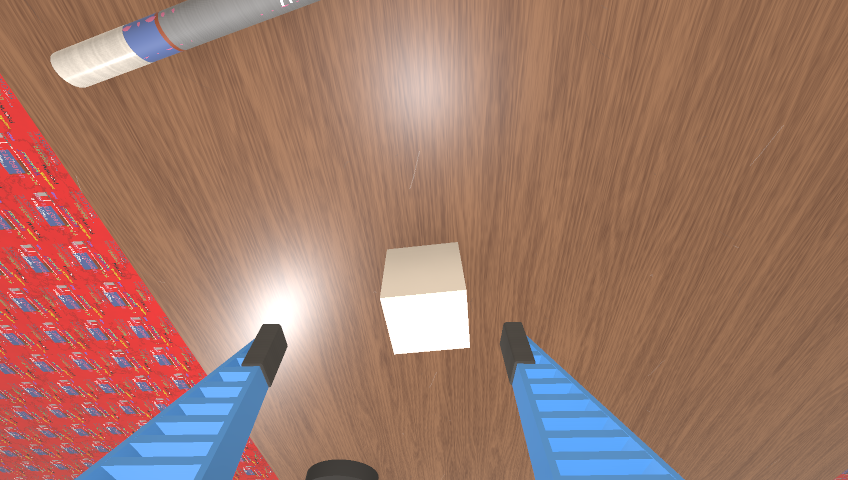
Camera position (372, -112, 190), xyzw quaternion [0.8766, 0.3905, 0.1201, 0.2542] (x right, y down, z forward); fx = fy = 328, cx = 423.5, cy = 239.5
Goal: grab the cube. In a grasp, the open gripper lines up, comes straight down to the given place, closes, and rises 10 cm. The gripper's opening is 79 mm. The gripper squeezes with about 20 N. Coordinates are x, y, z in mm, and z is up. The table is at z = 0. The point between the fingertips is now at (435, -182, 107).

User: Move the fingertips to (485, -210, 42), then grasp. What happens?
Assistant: It's held firmly, and lifts cleanly.

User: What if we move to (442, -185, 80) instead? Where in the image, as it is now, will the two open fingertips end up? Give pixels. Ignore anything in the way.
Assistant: (315, 298) and (491, 297)

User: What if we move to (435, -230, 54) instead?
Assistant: (265, 301) and (408, 300)
